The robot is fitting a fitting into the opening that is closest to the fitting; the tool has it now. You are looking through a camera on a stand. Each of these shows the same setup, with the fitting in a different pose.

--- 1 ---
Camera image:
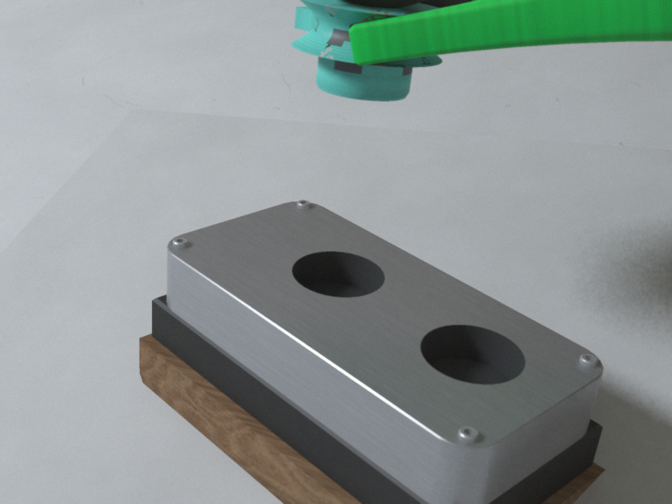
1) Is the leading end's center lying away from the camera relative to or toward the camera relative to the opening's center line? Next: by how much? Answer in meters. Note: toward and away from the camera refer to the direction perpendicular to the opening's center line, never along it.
0.017 m away
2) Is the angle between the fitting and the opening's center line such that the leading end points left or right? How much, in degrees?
1° left
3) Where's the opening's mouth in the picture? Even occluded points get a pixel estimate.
[338, 273]
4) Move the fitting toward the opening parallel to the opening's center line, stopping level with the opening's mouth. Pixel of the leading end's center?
[344, 247]

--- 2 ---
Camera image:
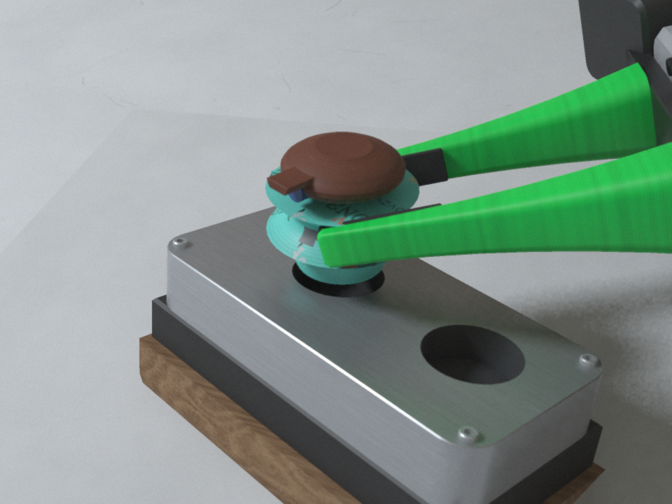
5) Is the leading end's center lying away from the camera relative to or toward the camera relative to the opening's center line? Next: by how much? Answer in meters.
0.000 m
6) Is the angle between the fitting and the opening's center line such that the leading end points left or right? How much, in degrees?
4° right
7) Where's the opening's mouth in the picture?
[338, 273]
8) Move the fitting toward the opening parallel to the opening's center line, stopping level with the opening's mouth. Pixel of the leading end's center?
[339, 273]

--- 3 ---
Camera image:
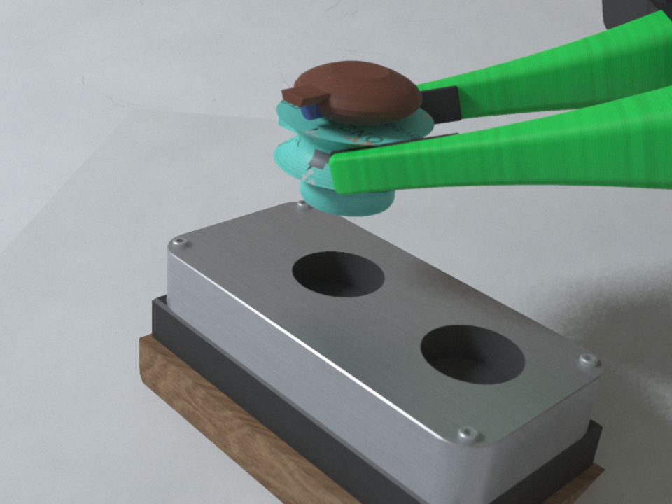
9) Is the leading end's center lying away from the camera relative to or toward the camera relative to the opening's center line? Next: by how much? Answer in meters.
0.000 m
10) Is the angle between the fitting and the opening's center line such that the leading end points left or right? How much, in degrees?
0°
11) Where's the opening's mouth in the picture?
[338, 273]
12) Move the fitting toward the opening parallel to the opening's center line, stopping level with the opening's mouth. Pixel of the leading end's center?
[338, 273]

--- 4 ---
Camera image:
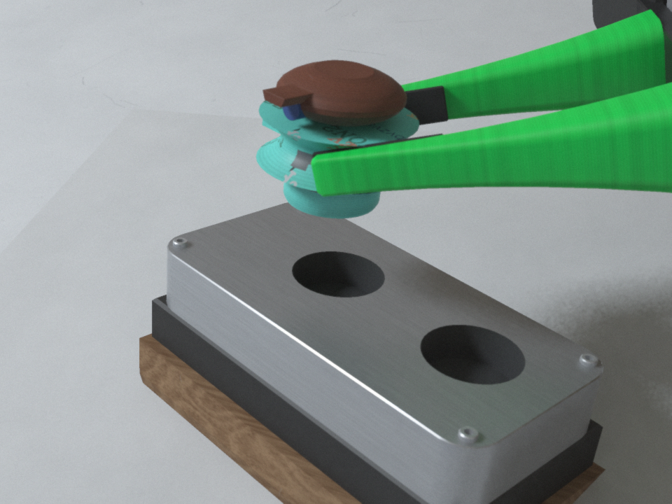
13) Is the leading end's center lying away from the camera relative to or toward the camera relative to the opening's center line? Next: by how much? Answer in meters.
0.004 m toward
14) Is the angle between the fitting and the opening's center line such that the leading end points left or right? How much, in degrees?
0°
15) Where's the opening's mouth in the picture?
[338, 273]
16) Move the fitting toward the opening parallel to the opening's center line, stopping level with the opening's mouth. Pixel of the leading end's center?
[323, 278]

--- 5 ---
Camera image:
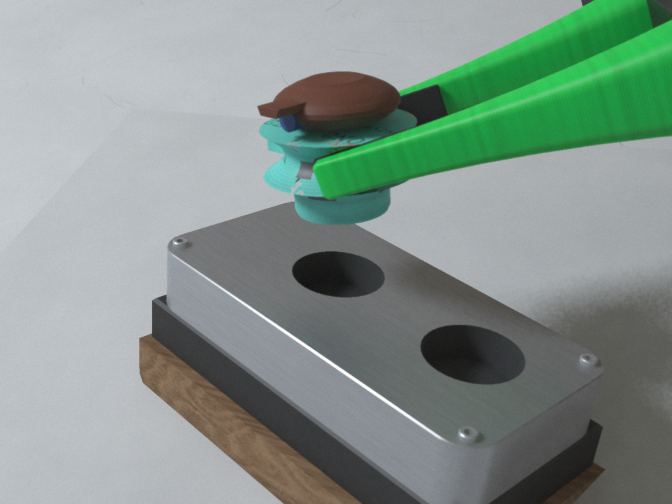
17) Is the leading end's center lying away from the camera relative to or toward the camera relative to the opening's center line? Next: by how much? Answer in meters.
0.003 m toward
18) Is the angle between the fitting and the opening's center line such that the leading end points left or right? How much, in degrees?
9° right
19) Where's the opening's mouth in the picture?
[338, 273]
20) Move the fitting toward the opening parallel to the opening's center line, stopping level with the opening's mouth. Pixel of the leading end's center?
[335, 277]

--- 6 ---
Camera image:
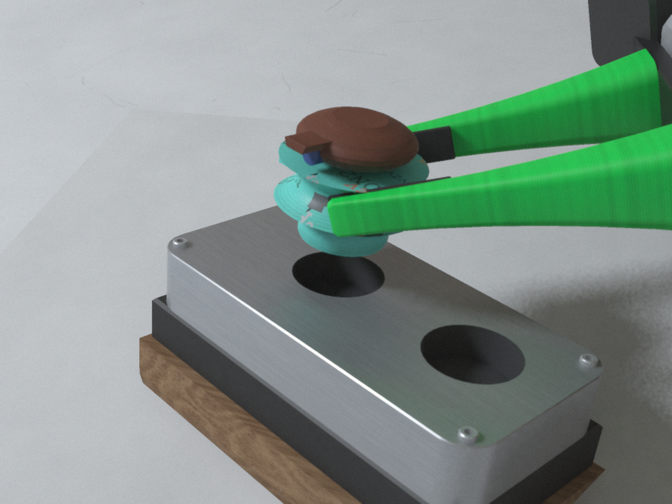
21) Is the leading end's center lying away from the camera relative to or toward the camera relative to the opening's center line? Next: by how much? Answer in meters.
0.004 m away
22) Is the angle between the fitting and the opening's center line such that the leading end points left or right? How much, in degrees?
2° left
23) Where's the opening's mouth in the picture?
[338, 273]
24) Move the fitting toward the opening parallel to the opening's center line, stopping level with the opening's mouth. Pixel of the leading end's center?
[339, 266]

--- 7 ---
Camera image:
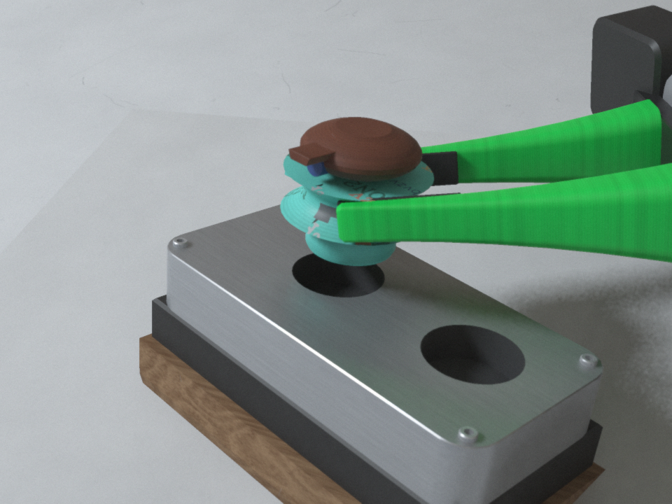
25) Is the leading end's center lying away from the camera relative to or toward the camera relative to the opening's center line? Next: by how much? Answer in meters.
0.005 m away
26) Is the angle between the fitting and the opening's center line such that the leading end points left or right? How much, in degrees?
0°
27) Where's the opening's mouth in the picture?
[338, 273]
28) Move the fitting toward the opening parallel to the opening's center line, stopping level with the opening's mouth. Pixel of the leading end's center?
[347, 266]

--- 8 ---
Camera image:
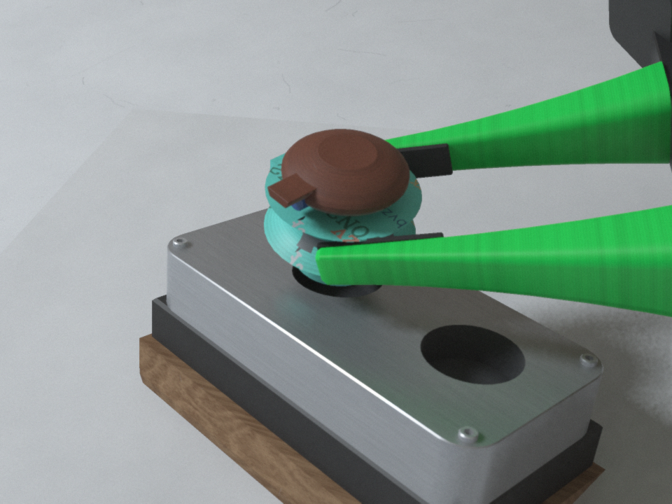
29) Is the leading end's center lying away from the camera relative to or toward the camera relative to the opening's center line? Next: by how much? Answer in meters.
0.002 m toward
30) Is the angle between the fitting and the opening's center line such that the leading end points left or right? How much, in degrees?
0°
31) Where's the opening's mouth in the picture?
[338, 273]
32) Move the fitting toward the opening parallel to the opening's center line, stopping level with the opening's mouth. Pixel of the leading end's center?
[335, 276]
